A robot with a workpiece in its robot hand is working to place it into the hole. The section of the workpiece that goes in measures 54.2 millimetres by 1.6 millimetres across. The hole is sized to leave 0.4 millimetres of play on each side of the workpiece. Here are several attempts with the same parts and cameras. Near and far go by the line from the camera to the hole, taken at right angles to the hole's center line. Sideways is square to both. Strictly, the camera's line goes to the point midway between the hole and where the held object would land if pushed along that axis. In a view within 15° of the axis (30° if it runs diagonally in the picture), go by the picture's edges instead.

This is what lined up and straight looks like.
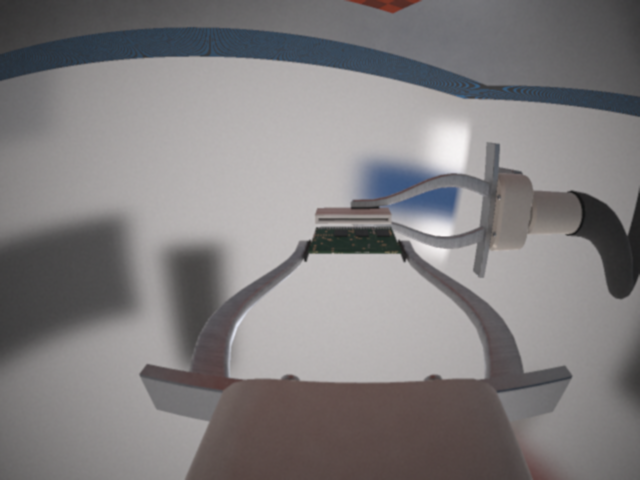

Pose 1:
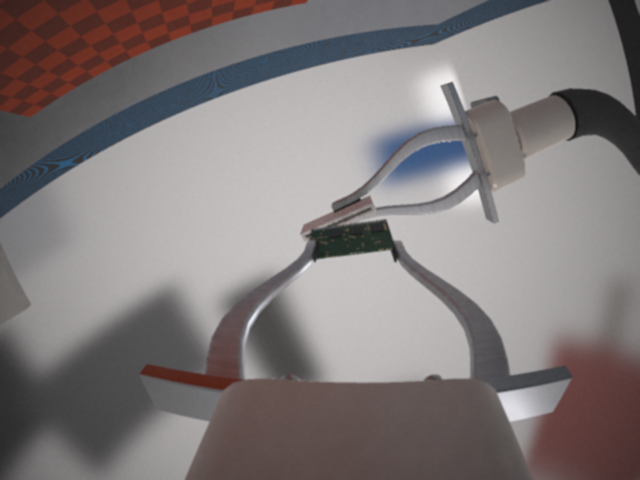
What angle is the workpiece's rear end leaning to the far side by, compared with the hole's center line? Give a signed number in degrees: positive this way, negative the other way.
+2
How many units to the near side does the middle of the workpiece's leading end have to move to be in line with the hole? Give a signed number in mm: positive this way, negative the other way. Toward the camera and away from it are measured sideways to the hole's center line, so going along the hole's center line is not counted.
-2.6
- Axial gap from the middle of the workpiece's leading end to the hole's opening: 12.0 mm

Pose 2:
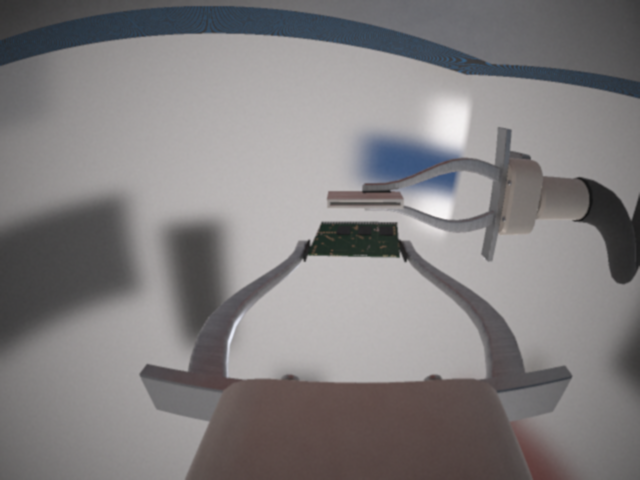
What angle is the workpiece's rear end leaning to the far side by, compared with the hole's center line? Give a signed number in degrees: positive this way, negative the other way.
+2
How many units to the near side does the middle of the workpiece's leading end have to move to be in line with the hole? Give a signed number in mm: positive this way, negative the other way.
+5.4
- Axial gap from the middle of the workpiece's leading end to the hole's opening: 23.9 mm

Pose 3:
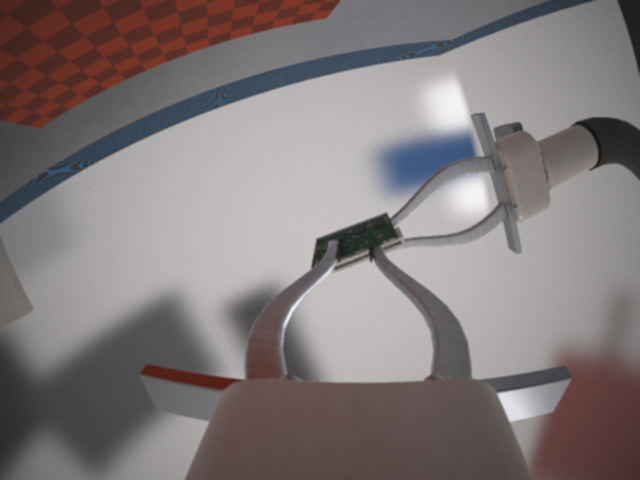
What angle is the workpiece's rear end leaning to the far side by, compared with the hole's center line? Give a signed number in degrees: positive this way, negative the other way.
+2
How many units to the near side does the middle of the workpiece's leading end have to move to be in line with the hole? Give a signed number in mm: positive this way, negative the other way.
-24.1
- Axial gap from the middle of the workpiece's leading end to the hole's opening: 0.5 mm

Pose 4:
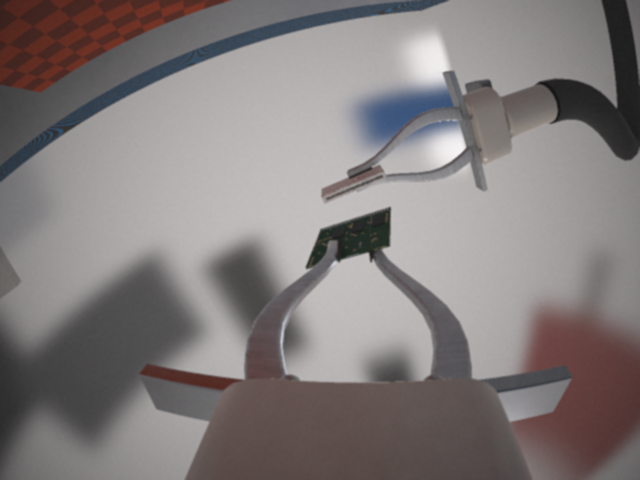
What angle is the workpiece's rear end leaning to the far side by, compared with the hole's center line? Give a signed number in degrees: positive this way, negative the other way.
+2
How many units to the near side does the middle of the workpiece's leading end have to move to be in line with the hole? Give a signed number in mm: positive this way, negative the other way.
+0.8
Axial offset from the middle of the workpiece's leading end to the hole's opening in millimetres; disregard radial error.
Can't tell exactly at this size: probably 36 to 65 mm. A closer look would settle it.

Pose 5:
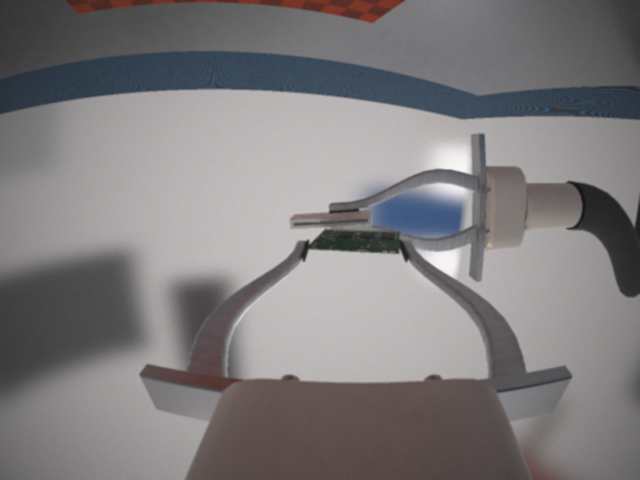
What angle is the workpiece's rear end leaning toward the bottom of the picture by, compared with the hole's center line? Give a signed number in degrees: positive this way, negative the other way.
+1
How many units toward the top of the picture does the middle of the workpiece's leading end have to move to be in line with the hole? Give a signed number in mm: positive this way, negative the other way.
+4.9
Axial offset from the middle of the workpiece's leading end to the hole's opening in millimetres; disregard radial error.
Can't tell exactly from nearly end-on: probably 0 to 7 mm. A look from the side would settle it.

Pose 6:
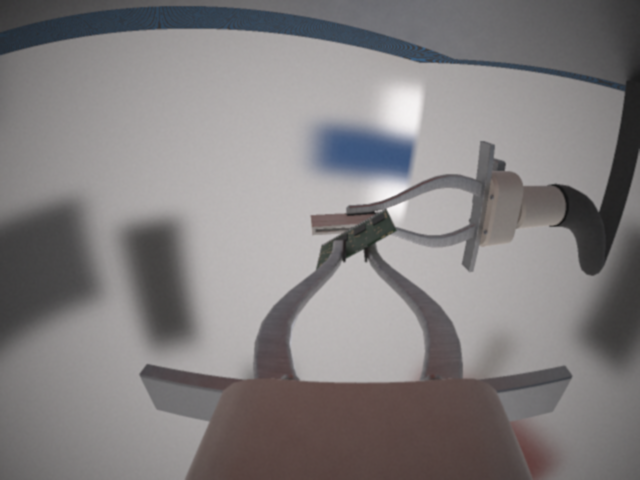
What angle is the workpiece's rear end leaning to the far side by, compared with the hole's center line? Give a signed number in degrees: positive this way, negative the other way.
-9
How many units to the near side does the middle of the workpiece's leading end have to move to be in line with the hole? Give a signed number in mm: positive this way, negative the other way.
-5.0
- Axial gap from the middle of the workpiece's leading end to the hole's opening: 9.3 mm
